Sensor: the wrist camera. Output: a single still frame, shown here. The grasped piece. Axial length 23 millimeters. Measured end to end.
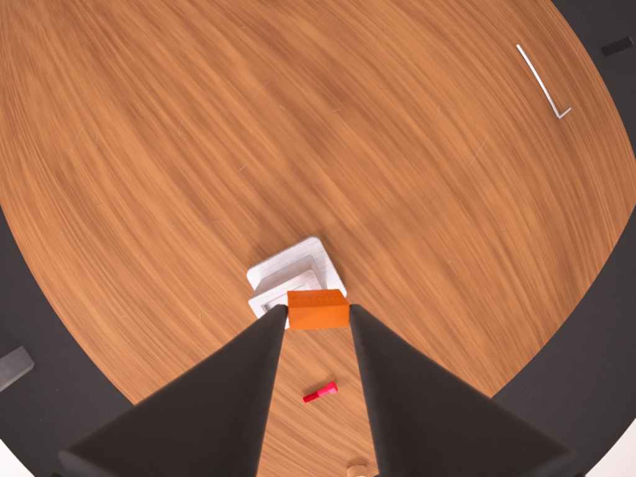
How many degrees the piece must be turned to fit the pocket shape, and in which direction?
27.4° counterclockwise
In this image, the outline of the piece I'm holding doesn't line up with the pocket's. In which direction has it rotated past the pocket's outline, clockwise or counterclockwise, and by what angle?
Clockwise, 27.4°.
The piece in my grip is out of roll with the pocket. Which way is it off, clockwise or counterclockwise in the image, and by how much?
Clockwise, by 27.4°.
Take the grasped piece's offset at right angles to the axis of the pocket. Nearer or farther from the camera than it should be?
nearer
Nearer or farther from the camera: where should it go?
farther
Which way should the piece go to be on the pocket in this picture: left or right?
left
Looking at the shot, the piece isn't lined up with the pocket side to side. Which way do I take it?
Left
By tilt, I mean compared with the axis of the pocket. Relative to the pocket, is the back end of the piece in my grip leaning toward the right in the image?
Yes
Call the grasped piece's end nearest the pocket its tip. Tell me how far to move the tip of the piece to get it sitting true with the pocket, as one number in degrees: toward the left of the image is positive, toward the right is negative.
-6.0°
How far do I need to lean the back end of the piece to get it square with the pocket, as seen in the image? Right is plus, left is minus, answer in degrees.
-6.0°
